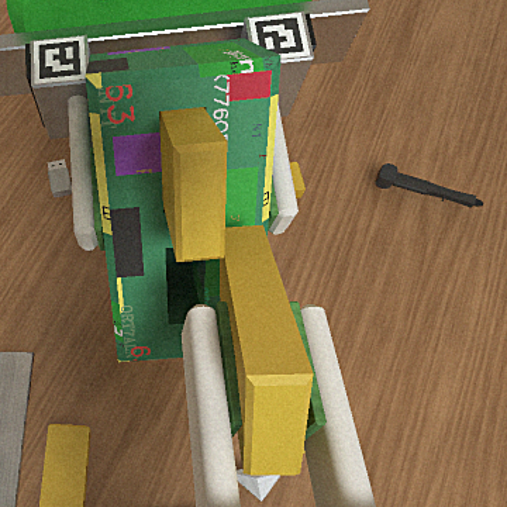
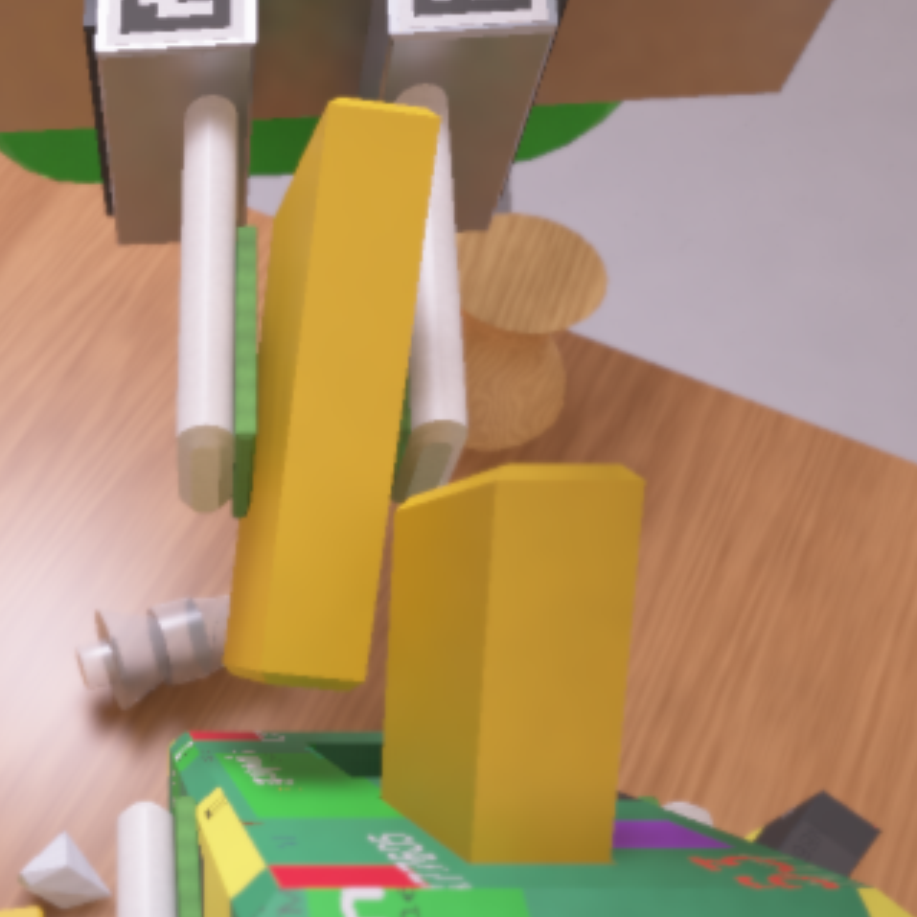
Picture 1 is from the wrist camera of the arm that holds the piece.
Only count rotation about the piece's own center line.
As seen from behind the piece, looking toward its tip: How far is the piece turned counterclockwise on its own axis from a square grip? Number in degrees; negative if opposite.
7.7
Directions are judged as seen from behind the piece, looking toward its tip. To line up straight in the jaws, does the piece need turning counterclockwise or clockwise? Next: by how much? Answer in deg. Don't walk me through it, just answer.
7.7° clockwise
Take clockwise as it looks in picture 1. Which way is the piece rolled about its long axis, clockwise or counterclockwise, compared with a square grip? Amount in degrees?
7.7° counterclockwise
